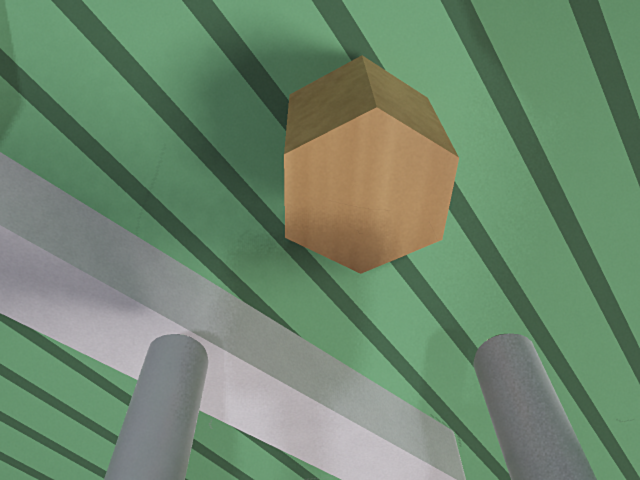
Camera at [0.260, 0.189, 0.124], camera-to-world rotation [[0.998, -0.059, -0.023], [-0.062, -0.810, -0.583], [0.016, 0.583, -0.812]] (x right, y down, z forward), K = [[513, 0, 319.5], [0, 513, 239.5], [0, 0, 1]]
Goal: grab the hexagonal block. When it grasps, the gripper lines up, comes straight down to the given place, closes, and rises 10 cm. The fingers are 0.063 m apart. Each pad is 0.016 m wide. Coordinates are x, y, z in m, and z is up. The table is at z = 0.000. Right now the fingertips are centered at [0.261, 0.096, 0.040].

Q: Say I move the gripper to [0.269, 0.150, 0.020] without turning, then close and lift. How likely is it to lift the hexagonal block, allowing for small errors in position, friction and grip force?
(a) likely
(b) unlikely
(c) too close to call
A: b

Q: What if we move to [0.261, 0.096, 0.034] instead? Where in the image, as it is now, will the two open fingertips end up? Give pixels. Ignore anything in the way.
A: [212, 333] and [466, 333]

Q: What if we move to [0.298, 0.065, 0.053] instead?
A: [371, 470] and [619, 468]

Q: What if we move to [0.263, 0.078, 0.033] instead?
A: [235, 378] and [467, 377]

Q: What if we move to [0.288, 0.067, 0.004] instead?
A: [324, 322] and [515, 322]
